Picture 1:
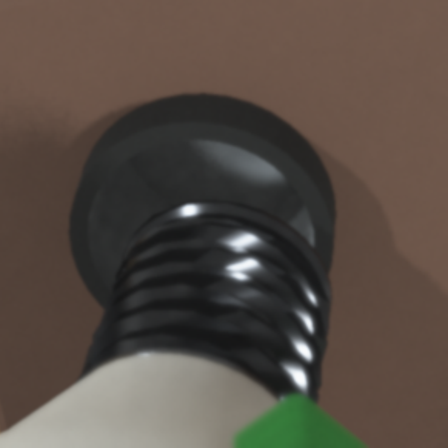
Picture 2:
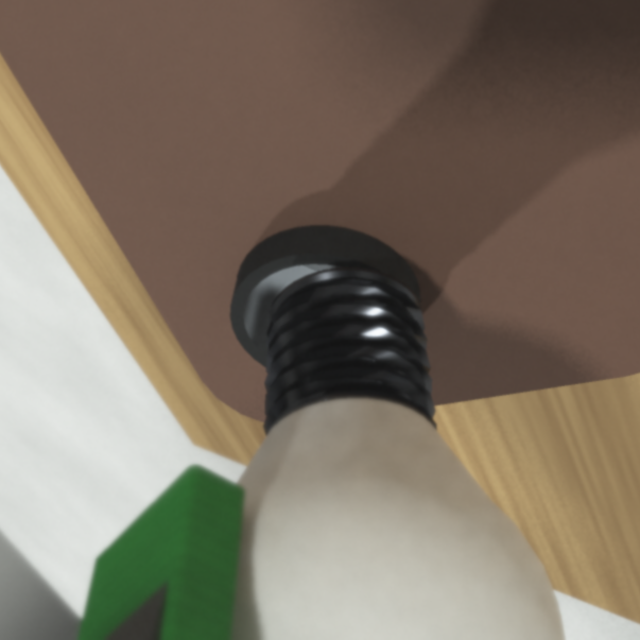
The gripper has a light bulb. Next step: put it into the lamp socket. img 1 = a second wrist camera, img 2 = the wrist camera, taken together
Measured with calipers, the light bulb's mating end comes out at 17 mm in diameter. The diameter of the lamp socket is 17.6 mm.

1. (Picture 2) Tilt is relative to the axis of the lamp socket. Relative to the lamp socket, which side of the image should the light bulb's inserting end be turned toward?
Right
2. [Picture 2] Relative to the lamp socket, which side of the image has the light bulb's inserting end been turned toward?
Left
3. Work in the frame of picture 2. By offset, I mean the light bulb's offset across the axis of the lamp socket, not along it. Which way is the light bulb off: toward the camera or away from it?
Toward the camera, 2.9 mm.
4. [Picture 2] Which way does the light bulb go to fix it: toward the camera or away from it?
Away from the camera, 2.9 mm.
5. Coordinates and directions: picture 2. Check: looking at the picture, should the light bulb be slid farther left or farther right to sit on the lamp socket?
Farther left
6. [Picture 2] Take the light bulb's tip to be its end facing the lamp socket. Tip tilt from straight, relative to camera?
3° toward the camera.
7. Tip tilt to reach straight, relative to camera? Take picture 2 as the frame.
3° away from the camera.
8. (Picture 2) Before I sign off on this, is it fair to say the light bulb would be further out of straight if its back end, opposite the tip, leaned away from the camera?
Yes
